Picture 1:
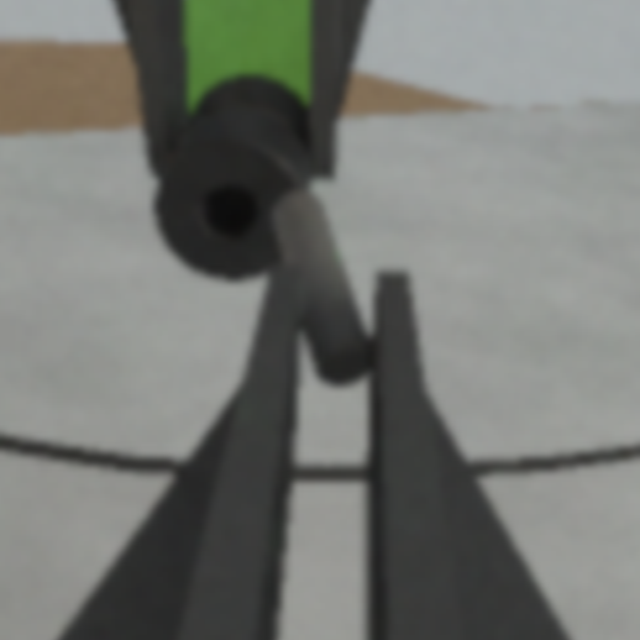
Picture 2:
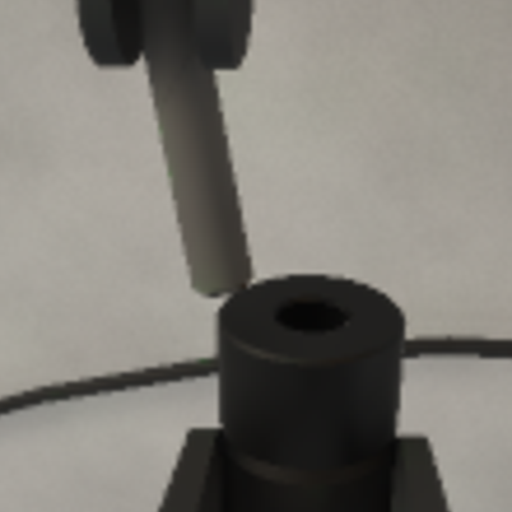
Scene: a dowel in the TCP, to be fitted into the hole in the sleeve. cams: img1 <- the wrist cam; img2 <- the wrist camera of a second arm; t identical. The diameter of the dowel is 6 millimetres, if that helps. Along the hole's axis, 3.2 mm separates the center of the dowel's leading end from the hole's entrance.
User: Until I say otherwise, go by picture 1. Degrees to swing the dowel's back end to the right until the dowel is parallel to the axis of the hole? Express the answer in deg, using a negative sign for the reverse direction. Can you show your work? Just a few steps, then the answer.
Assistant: Tip at (298, 210)
20 mm back along its center line: (328, 310)
If it were straight, that would be at (287, 287)
The difference has a component of 45.0 px to the right
At about 10.16 px/mm, that's 45.0 / 10.16 = 4.4 mm
Its back end leans asin(4.4 / 20) = 13° that way, so its tip points to the left
So: -13
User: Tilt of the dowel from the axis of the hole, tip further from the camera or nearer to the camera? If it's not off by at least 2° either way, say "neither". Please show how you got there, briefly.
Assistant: Tip at (298, 210)
20 mm back along its center line: (328, 310)
If it were straight, that would be at (287, 287)
The difference has a component of 16.8 px further from the camera
At about 9.07 px/mm, that's 16.8 / 9.07 = 1.9 mm
Its back end leans asin(1.9 / 20) = 5° that way, so its tip points nearer to the camera
So: Nearer
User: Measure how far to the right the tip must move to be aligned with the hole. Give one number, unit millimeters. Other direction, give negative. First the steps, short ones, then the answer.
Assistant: Tip at (298, 210), hole at (229, 213)
Gap along the axis ≈ 3.2 mm
Pushed straight in, it lands at (299, 200)
Its miss has a component of 66.3 px to the right
Scale that way ≈ 8.59 px/mm
Offset = 66.3 / 8.59 = 7.7 mm
So: -7.7
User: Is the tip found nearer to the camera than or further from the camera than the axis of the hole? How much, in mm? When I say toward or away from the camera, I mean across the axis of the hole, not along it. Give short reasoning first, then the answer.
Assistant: Picture 1: tip at (298, 210), hole at (229, 213)
Picture 2: tip at (224, 289), hole at (311, 313)
Let g be the gap along the axis, d the offset away from picture 1's camera, and s the offset to the right in picture 1
s ≈ 7.7 mm
In picture 1 it looks -2.4 mm out along the axis: 0.39 g + 0.92 d - 0.07 s = -2.4
In picture 2 it looks 2.1 mm out along the axis: 0.89 g + 0.45 d + 0.1 s = 2.1
Solving: g = 3.2 mm, d = -3.4 mm
So: Nearer, 3.4 mm
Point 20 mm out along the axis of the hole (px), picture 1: (208, 287)
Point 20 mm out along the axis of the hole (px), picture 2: (317, 114)
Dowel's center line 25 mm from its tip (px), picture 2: (172, 26)
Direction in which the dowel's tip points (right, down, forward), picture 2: [0.17, 0.94, 0.30]
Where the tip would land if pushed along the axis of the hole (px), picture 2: (224, 319)
